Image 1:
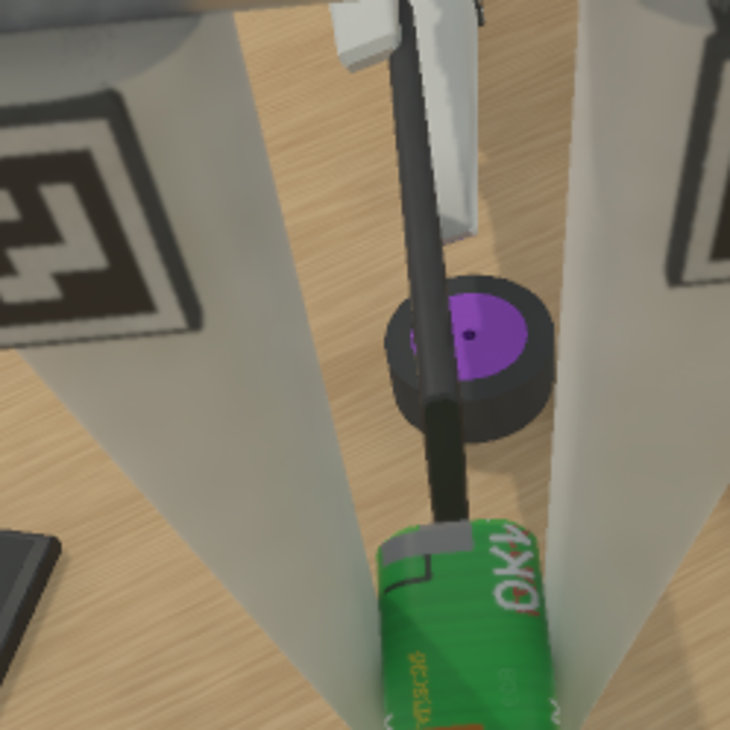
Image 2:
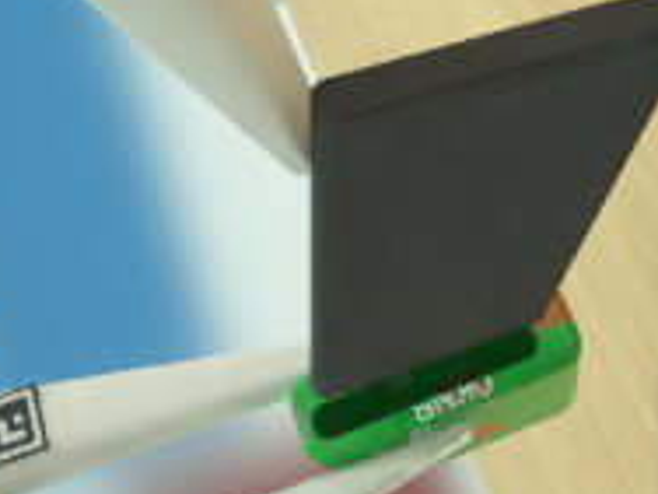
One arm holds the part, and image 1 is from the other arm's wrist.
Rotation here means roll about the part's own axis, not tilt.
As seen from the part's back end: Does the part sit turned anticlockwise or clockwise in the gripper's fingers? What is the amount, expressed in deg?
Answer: anticlockwise, 17 degrees
